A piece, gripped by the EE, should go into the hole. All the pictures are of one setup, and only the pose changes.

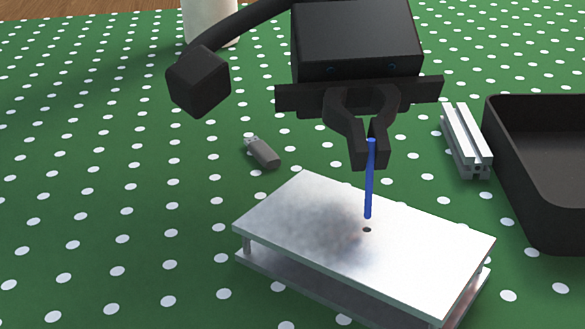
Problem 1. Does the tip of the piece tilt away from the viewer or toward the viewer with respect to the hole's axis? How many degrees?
0°
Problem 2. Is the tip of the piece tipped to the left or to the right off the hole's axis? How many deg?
0°
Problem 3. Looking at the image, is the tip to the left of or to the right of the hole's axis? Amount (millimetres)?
0.0 mm
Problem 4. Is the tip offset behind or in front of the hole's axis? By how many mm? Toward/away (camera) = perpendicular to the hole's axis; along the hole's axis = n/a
0.0 mm
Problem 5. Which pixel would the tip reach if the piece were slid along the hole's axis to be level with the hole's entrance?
(366, 229)
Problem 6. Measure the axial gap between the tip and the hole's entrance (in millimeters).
7.8

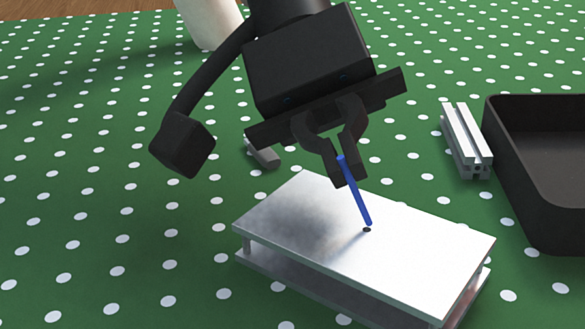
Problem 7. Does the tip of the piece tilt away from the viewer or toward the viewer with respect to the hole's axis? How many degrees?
6° away
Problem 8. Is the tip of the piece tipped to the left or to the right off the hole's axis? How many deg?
20° right
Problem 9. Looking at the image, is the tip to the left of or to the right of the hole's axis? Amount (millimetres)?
1.8 mm right
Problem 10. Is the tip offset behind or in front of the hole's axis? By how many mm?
2.5 mm behind
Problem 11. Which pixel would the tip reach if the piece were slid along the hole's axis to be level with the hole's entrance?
(370, 227)
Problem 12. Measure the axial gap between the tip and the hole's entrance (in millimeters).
1.1

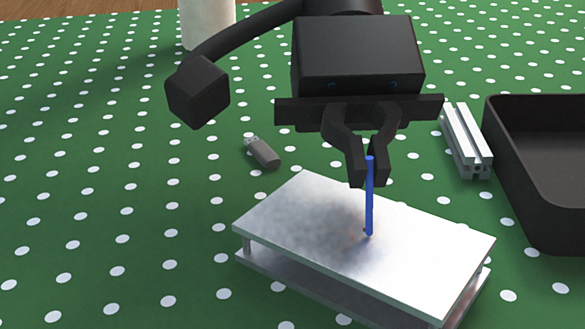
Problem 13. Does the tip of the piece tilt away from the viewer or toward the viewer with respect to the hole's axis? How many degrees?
0°
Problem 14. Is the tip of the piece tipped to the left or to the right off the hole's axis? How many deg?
2° right
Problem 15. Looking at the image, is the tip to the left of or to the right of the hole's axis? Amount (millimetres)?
1.5 mm right
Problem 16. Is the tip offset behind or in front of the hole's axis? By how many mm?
6.0 mm in front
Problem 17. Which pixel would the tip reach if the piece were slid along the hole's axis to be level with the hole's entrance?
(369, 236)
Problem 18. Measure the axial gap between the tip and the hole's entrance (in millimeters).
0.7

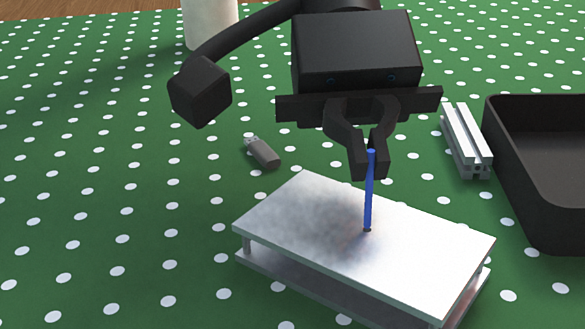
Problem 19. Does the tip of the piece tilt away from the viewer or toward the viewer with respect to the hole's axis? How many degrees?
0°
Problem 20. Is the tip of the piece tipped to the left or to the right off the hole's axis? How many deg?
0°
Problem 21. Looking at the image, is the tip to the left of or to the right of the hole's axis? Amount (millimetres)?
0.1 mm right
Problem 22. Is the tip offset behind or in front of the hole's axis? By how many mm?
0.1 mm in front
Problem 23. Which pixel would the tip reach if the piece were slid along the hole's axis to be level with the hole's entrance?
(367, 229)
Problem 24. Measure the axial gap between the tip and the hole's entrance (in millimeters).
1.2

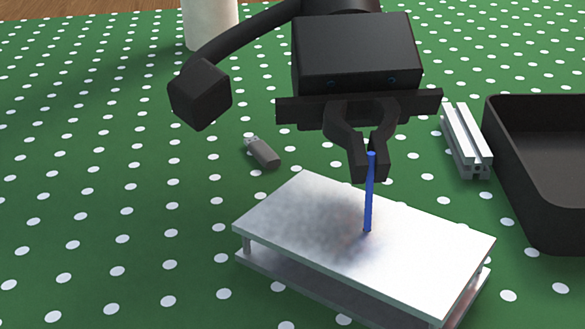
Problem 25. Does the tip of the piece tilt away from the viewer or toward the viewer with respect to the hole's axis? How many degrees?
0°
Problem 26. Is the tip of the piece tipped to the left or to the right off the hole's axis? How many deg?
0°
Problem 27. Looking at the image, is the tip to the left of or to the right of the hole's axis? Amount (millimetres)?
0.2 mm right
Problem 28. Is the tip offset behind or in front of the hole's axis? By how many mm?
1.1 mm in front
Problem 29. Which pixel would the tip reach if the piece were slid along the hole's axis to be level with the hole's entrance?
(367, 230)
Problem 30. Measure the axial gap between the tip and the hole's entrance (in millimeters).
0.2

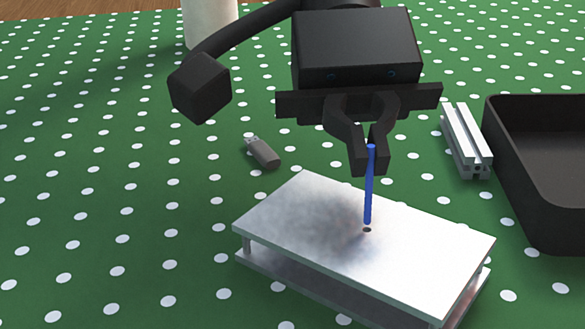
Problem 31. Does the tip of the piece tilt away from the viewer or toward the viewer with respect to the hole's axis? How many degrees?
1° toward
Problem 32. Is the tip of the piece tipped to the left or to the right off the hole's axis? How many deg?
0°
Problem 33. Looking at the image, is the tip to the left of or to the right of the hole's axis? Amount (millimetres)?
0.1 mm left
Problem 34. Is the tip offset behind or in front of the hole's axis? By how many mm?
0.0 mm
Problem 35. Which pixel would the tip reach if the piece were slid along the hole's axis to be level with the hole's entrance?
(366, 229)
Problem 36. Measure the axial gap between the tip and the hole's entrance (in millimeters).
3.7
